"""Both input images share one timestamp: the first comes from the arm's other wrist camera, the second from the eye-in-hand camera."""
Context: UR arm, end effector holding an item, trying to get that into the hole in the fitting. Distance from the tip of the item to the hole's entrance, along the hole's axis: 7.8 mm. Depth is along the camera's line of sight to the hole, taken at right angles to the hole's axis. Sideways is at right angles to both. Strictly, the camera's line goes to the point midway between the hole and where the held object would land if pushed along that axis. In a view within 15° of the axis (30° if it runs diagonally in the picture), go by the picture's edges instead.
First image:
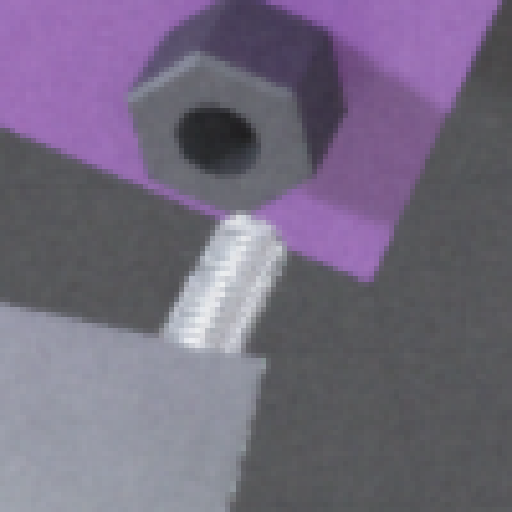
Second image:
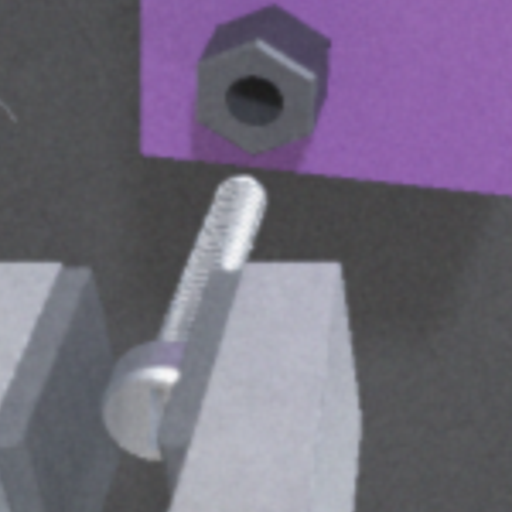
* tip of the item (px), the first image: (251, 245)
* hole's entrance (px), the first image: (217, 141)
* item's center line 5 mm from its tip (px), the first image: (221, 303)
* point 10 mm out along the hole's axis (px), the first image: (155, 249)
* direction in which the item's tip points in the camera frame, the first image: [0.10, -0.49, 0.86]
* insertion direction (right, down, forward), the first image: [0.11, -0.50, 0.86]
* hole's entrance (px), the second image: (254, 101)
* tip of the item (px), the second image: (242, 196)
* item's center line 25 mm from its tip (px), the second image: (163, 403)
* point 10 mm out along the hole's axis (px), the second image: (226, 164)
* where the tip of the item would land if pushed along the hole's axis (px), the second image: (263, 146)
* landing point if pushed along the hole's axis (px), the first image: (294, 161)
